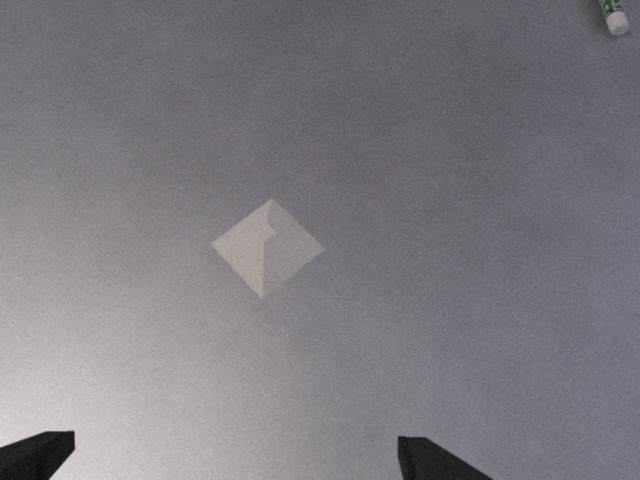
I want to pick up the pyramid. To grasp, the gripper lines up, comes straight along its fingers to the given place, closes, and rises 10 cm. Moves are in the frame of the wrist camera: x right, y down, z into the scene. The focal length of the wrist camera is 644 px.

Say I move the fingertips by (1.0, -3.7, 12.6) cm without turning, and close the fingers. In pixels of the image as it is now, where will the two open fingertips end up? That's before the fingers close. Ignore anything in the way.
(213, 258) and (385, 261)

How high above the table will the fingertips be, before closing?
0.7 cm

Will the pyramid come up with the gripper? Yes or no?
No
